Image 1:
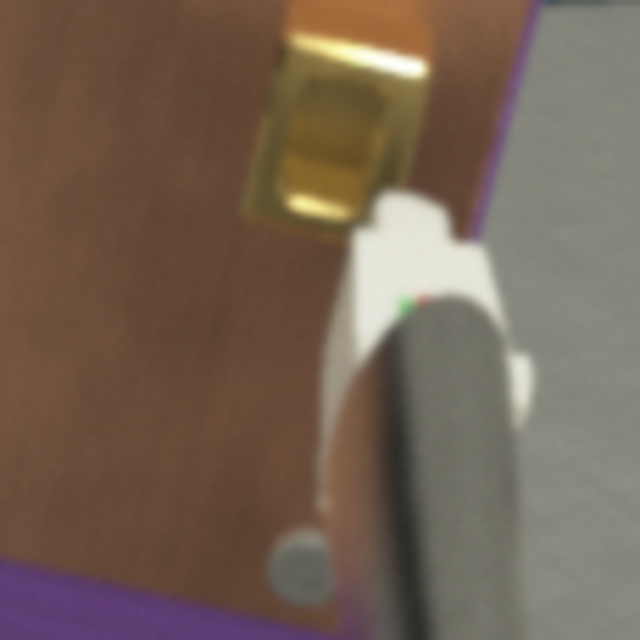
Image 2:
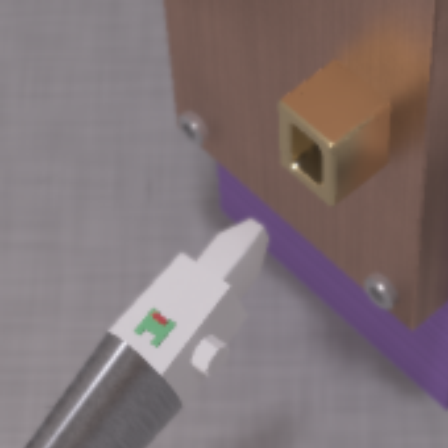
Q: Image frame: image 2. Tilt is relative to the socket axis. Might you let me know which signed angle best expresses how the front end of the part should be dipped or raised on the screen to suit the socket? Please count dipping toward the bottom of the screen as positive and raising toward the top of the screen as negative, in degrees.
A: +13°

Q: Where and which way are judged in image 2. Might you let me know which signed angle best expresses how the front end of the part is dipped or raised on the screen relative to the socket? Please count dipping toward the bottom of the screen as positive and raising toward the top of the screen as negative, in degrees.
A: -13°

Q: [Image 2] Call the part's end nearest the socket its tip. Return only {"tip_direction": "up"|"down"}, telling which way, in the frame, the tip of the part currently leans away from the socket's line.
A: {"tip_direction": "up"}

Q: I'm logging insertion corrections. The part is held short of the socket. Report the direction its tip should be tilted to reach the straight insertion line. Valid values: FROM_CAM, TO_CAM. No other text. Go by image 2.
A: FROM_CAM

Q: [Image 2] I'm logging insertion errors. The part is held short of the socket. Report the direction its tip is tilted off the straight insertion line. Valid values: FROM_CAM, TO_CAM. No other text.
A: TO_CAM

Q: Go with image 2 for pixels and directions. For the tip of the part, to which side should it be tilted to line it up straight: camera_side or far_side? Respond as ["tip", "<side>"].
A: ["tip", "far_side"]

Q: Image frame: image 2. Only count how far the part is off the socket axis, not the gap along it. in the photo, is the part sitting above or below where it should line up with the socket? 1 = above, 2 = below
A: 2

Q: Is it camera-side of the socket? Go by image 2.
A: Yes.
